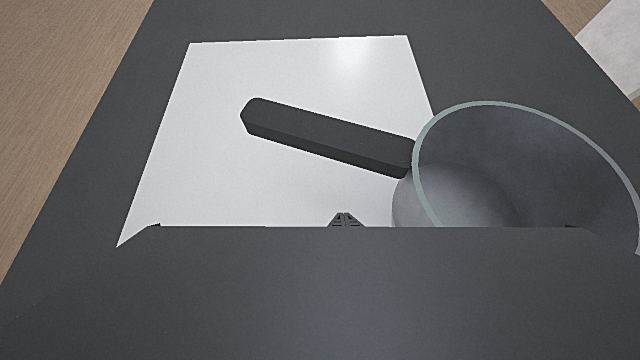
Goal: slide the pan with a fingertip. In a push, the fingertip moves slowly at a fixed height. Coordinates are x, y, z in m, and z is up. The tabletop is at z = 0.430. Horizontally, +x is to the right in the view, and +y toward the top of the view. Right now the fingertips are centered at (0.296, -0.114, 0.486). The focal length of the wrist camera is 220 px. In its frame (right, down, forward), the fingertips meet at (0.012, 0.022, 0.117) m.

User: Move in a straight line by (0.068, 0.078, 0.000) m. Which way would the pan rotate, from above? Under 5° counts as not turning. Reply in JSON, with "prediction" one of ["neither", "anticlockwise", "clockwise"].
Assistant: {"prediction": "clockwise"}
